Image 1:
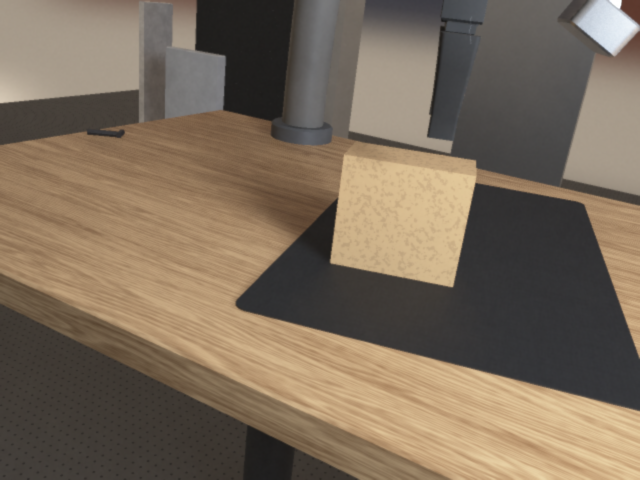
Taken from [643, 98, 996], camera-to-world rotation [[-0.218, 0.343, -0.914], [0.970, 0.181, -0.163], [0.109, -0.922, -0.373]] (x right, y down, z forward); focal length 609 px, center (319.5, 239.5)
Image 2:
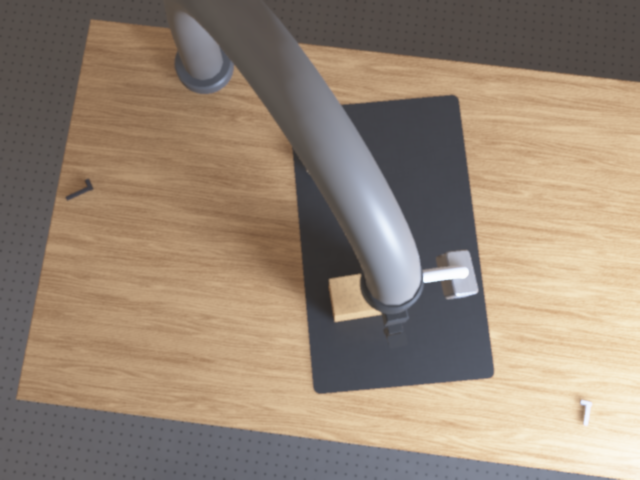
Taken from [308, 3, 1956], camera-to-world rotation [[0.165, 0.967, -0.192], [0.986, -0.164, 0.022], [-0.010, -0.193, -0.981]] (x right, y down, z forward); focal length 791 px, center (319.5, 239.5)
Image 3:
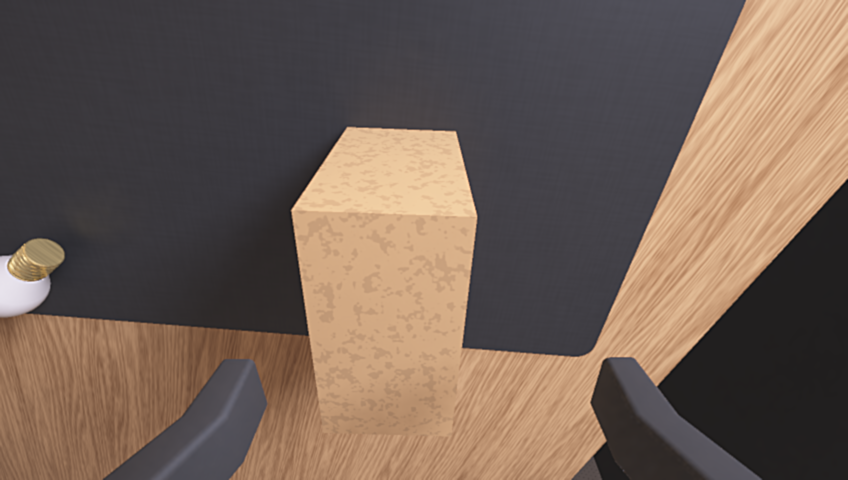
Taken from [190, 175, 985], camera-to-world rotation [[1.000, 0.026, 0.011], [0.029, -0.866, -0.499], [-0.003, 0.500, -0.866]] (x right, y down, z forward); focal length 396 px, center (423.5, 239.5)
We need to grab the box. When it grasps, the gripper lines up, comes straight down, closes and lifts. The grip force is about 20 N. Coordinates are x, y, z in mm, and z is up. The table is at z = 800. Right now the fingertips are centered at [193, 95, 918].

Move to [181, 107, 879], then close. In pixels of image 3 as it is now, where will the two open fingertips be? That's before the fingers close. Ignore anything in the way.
[258, 257] and [519, 256]

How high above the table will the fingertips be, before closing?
79 mm

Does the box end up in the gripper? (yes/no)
yes

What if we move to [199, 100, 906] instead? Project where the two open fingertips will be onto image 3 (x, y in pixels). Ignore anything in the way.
[294, 337] and [602, 335]

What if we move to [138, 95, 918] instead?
[38, 378] and [373, 377]

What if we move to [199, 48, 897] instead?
[320, 428] and [555, 427]
